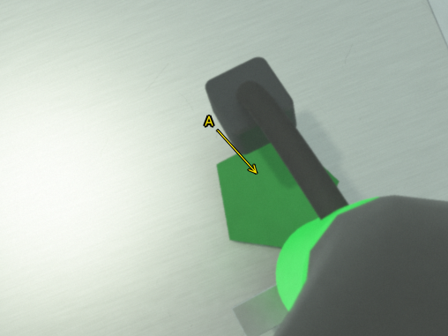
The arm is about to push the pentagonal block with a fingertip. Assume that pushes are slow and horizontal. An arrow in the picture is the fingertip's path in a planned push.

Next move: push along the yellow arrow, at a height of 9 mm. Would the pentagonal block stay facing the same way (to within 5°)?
Yes
